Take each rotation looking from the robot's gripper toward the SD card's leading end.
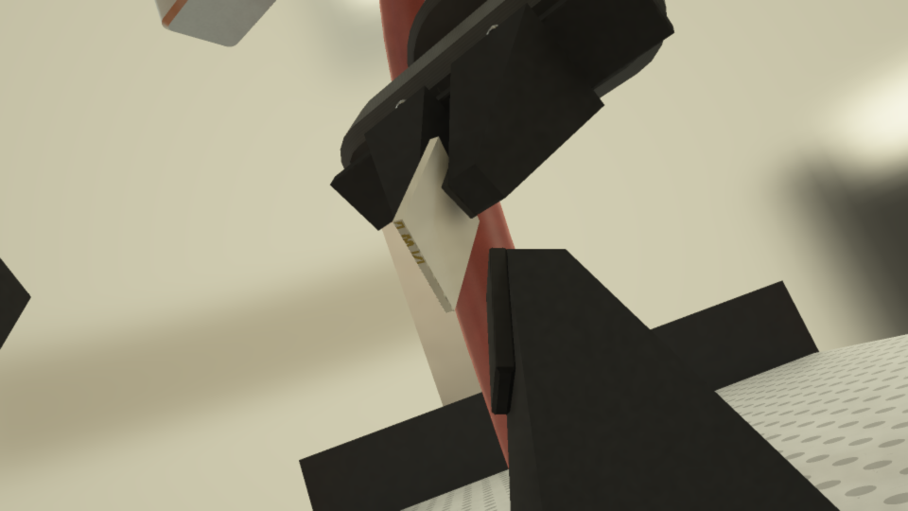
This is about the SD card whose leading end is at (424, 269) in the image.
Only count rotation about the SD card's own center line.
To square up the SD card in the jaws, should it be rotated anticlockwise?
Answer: no
